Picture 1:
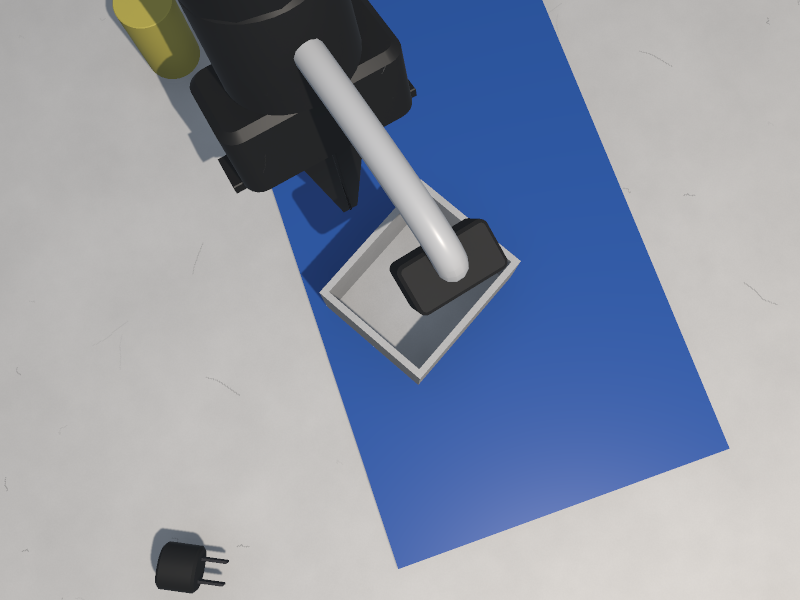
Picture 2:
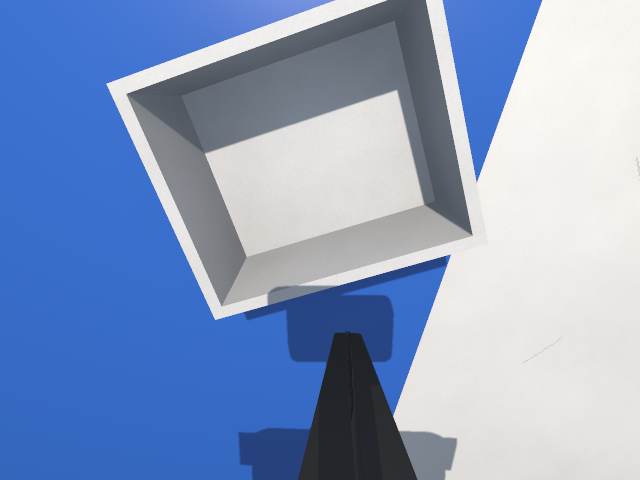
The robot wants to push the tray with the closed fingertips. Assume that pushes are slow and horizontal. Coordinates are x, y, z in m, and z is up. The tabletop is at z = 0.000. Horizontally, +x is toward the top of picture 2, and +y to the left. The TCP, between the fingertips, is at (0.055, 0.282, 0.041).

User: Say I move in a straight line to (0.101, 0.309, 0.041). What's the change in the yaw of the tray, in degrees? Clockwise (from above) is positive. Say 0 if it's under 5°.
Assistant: 22

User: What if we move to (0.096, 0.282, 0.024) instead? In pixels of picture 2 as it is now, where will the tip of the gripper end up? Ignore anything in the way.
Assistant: (347, 216)

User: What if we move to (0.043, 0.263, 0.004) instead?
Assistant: (385, 316)

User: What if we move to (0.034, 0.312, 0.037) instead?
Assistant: (269, 379)
